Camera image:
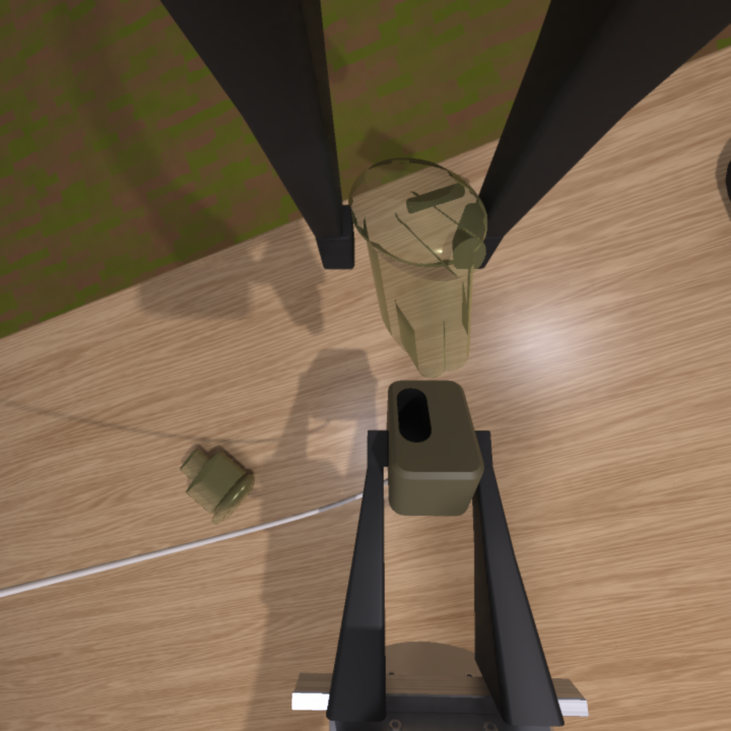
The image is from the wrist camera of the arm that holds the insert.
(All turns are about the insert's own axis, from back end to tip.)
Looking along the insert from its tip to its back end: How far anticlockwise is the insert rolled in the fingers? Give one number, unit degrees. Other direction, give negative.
-18
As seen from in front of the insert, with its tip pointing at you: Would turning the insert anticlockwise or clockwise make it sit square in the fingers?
anticlockwise
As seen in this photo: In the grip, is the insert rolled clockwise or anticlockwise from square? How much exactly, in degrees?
18° anticlockwise
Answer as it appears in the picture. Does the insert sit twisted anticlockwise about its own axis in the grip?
yes
